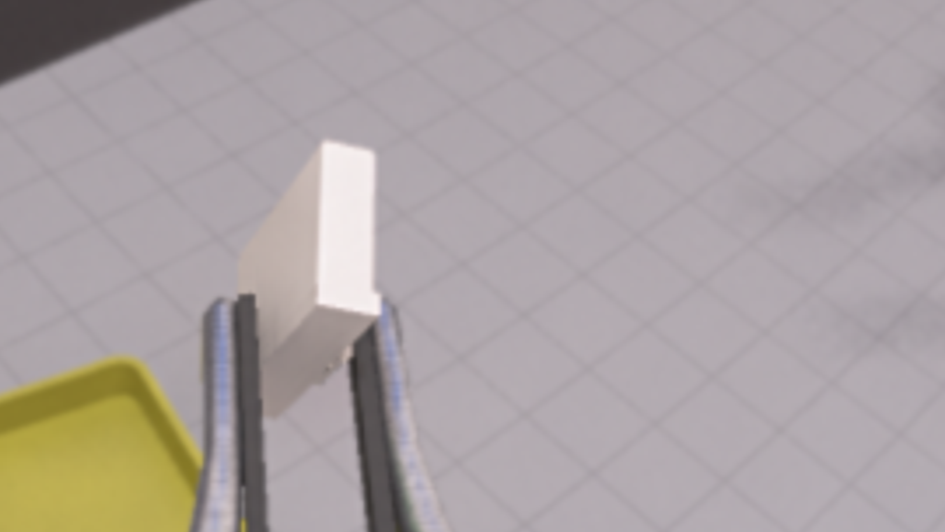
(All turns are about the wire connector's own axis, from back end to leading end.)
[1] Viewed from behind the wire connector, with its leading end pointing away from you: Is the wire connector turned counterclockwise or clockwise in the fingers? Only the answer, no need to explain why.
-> clockwise
